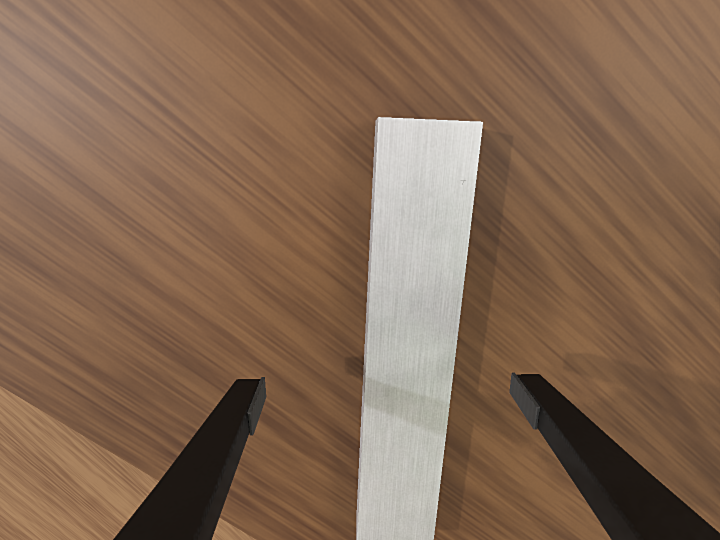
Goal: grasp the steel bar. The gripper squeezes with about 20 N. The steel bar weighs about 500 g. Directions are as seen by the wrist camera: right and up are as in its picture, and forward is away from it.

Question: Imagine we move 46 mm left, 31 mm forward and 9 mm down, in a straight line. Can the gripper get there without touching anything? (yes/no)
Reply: no

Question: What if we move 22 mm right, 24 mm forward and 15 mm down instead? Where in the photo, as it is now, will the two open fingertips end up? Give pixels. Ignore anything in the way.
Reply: [345, 410] and [547, 406]

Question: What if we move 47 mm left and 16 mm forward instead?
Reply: [131, 372] and [348, 369]

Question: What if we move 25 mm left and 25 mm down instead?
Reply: [176, 476] and [421, 470]
